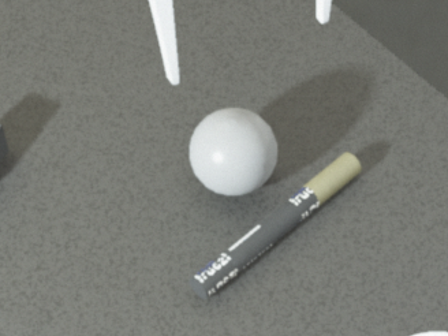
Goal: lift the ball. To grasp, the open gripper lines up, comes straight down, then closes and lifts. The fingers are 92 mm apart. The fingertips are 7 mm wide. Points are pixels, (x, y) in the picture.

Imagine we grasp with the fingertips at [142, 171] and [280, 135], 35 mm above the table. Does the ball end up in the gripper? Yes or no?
Yes
